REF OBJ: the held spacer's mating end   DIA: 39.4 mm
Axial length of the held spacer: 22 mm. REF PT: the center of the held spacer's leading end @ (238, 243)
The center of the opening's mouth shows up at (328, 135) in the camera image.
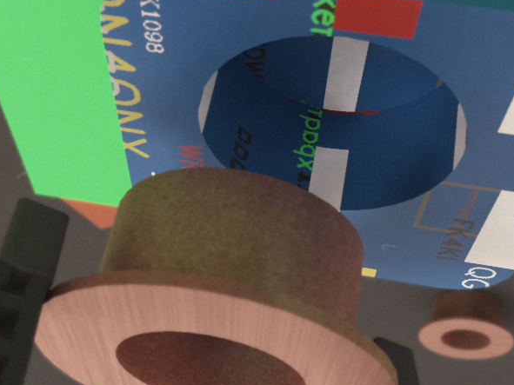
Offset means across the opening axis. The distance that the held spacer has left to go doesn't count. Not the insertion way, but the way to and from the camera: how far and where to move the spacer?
12 mm closer to the camera

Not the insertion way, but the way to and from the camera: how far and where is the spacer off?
12 mm too far from the camera
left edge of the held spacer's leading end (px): (117, 220)
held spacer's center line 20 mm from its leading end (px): (213, 358)
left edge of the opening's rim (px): (198, 112)
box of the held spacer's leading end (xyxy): [116, 168, 364, 302]
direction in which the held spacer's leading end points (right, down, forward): [0.20, -0.88, 0.44]
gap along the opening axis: 0.015 m
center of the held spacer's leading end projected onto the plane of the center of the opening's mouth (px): (254, 168)
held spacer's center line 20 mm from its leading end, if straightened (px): (213, 358)
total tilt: 0.0 degrees
